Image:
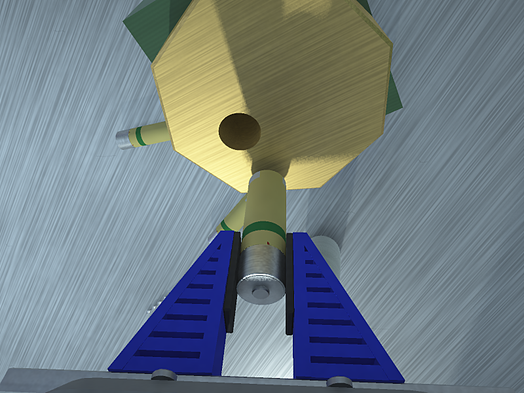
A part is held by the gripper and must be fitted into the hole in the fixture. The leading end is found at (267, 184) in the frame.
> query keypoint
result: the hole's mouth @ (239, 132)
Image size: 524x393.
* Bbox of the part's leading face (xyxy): [248, 169, 286, 199]
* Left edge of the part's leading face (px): (248, 183)
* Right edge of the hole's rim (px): (261, 133)
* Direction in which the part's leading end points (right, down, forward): [0.05, -0.62, 0.78]
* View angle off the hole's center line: 30 deg
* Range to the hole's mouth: 14.5 cm
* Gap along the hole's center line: 4.2 mm
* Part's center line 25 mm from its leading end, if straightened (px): (267, 229)
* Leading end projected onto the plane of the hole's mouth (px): (267, 178)
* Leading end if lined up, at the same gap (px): (239, 138)
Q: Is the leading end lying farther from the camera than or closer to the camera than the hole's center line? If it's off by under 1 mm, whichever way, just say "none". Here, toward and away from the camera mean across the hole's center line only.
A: Farther
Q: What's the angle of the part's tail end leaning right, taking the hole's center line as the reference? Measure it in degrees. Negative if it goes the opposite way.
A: -2
